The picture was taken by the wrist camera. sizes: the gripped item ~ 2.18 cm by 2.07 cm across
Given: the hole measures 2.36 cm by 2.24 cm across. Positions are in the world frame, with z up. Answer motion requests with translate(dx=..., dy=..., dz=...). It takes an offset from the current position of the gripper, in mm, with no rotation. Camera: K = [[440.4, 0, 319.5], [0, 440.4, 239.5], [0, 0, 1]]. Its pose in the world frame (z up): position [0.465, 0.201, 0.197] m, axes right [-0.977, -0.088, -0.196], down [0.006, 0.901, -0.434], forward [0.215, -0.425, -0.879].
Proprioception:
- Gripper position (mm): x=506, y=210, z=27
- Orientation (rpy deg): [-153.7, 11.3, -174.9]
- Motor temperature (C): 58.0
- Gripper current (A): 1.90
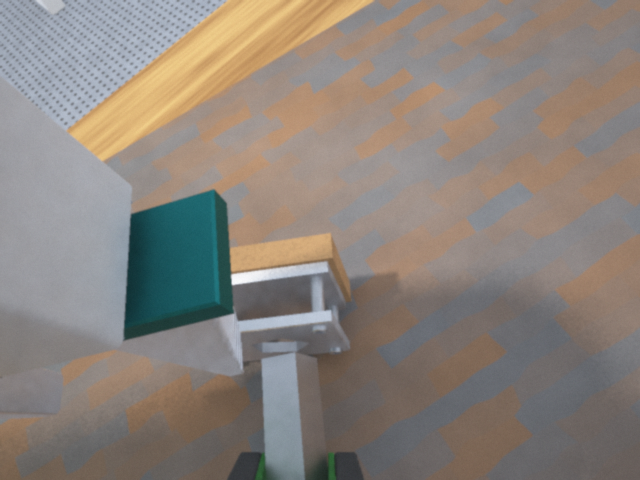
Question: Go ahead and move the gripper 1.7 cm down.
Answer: translate(dx=0, dy=0, dz=-17)
